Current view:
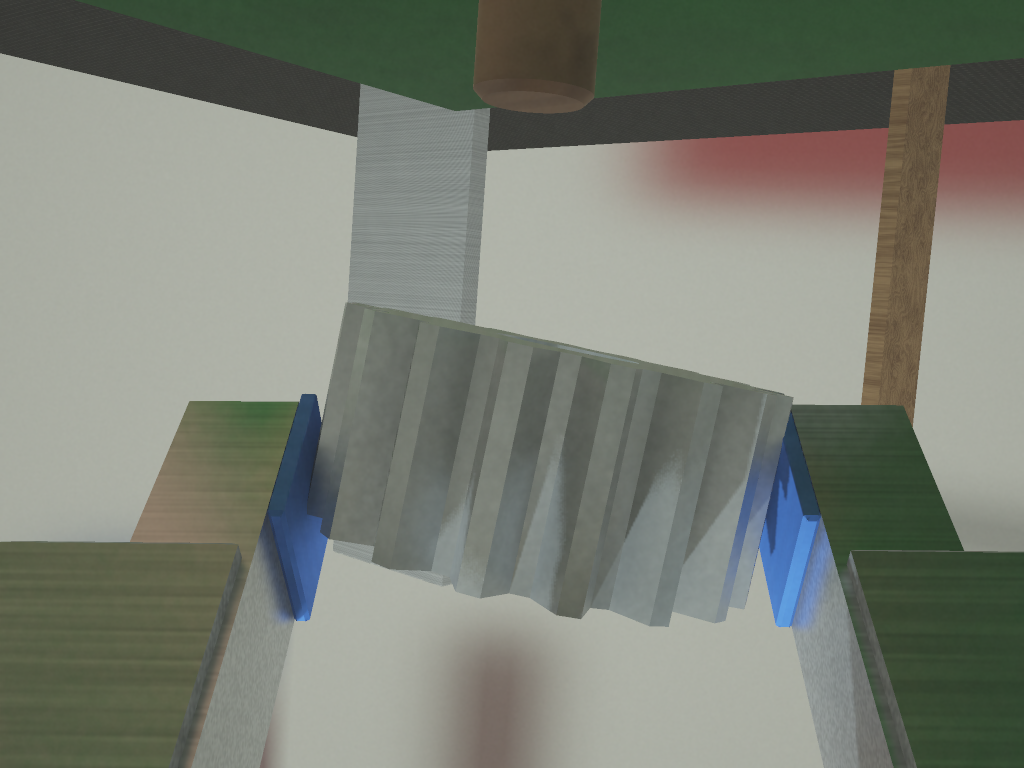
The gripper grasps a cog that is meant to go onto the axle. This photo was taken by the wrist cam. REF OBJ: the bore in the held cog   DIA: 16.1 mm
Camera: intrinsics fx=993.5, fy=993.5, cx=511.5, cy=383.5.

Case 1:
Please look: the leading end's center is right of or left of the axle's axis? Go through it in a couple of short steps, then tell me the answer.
Leading end at x=567, y=348, axle at x=532, y=102
Gap along the axis ≈ 25.7 mm
Pushed straight on, it lands at x=585, y=111
Its miss has a component of 53.2 px right
Scale that way ≈ 9.33 px/mm
Offset = 53.2 / 9.33 = 5.7 mm
=> right
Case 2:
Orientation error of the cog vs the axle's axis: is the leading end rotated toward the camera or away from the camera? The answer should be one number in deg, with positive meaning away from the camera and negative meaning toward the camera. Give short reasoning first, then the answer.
Leading end at x=567, y=348
20 mm back along its center line: x=529, y=522
If it were straight, that would be at x=553, y=525
The difference has a component of 0.4 px toward the camera
At about 1.92 px/mm, that's 0.4 / 1.92 = 0.2 mm
Its rear end leans asin(0.2 / 20) = 1° that way, so its leading end points away from the camera
=> +1
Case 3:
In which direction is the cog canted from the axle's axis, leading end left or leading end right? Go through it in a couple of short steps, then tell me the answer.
Leading end at x=567, y=348
20 mm back along its center line: x=529, y=522
If it were straight, that would be at x=553, y=525
The difference has a component of 24.1 px left
At about 8.93 px/mm, that's 24.1 / 8.93 = 2.7 mm
Its rear end leans asin(2.7 / 20) = 8° that way, so its leading end points right
=> right
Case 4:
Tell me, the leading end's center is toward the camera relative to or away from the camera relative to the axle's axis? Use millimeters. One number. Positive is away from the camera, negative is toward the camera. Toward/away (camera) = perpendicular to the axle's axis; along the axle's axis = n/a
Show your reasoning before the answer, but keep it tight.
Leading end at x=567, y=348, axle at x=532, y=102
Gap along the axis ≈ 25.7 mm
Pushed straight on, it lands at x=585, y=111
Its miss has a component of 5.4 px away from the camera
Scale that way ≈ 1.9 px/mm
Offset = 5.4 / 1.9 = 2.8 mm
=> +2.8
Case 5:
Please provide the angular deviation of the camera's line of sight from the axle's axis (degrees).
79°
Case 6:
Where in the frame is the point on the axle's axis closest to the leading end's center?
x=515, y=345
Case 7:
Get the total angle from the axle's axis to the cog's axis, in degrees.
8°
